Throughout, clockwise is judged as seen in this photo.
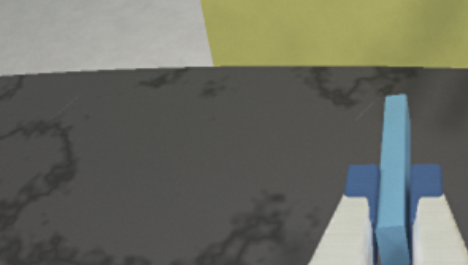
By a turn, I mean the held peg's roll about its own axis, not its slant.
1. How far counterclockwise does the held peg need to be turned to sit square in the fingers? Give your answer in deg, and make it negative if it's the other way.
-7
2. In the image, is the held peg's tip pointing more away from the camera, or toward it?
Away
